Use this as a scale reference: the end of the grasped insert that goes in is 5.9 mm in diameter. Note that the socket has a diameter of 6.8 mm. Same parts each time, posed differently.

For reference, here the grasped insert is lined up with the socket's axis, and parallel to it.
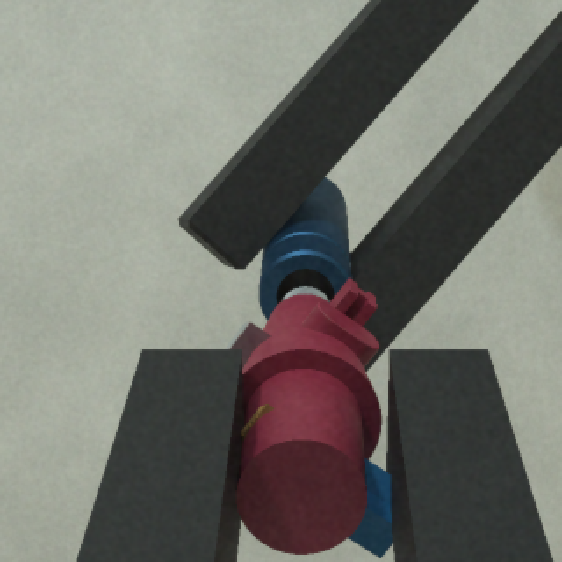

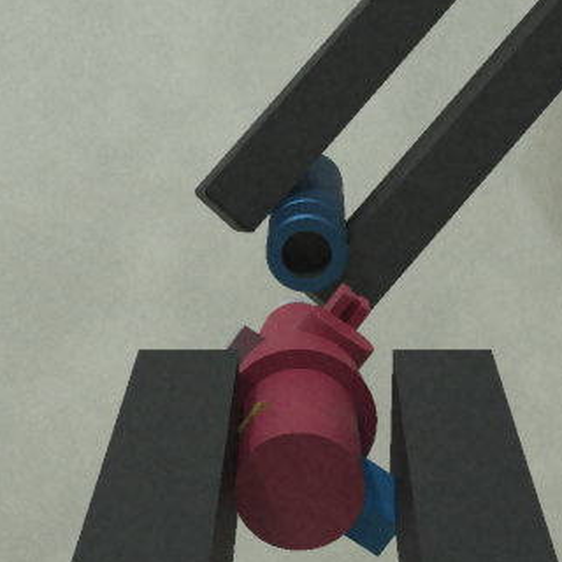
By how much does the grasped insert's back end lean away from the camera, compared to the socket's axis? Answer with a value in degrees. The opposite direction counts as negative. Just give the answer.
-2
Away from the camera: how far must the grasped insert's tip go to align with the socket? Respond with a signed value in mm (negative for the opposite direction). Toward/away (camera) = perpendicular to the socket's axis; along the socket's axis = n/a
2
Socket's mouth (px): [306, 254]
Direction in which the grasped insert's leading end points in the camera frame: [-0.04, -0.37, 0.93]
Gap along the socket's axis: 29 mm

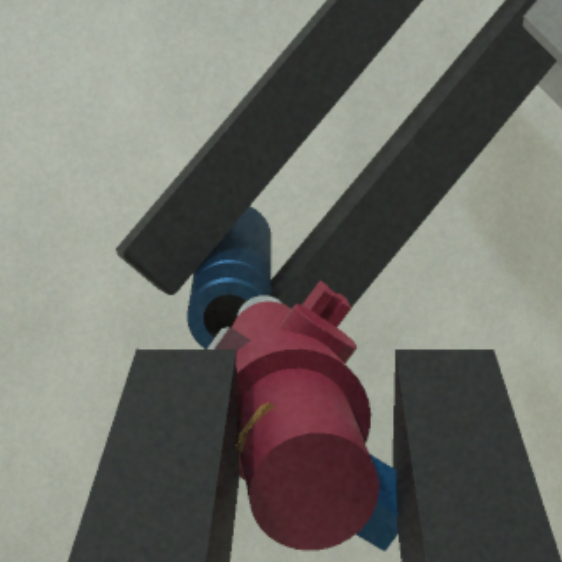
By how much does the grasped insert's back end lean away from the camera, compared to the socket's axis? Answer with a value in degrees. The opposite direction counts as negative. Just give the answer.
-2
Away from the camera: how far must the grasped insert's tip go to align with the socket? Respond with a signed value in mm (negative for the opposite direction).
8
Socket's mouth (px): [229, 318]
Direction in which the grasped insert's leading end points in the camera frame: [-0.16, -0.38, 0.91]
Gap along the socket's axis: 22 mm

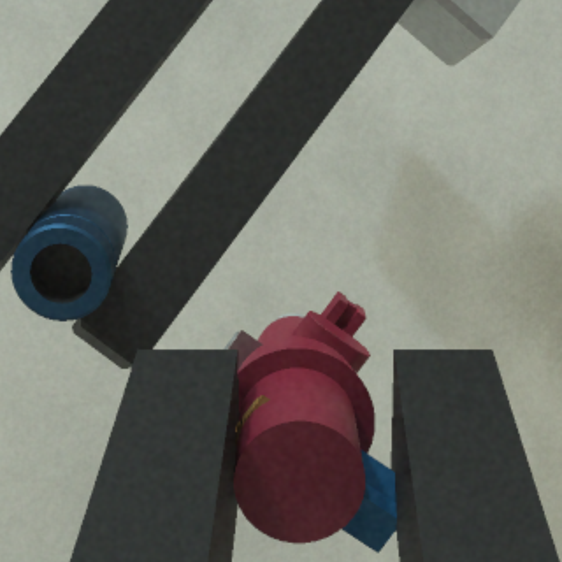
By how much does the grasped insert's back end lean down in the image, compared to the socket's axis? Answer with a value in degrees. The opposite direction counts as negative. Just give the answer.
2
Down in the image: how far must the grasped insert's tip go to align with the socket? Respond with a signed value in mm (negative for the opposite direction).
-8
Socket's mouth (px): [61, 273]
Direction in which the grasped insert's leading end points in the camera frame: [-0.06, -0.31, 0.95]
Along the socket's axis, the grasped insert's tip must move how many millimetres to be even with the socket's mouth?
Hard to tell when looking along the axis: about 0 to 5 mm. A side view would settle it.

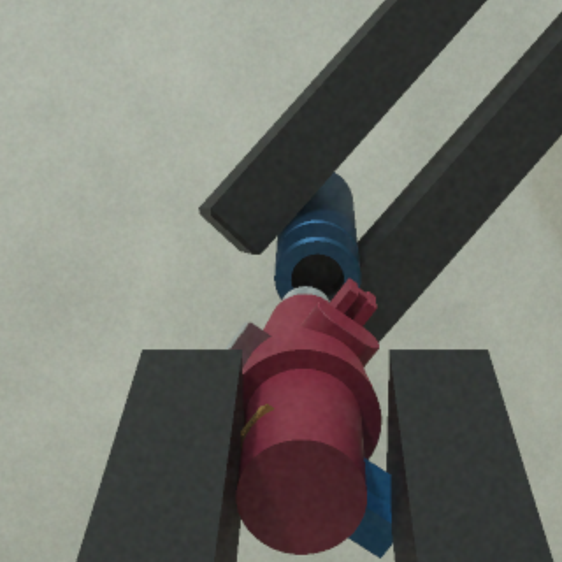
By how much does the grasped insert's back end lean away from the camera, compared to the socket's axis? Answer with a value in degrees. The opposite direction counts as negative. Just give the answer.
0
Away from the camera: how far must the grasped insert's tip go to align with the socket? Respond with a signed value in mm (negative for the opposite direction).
3
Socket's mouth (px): [317, 279]
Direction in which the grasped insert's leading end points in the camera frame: [-0.03, -0.41, 0.91]
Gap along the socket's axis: 19 mm
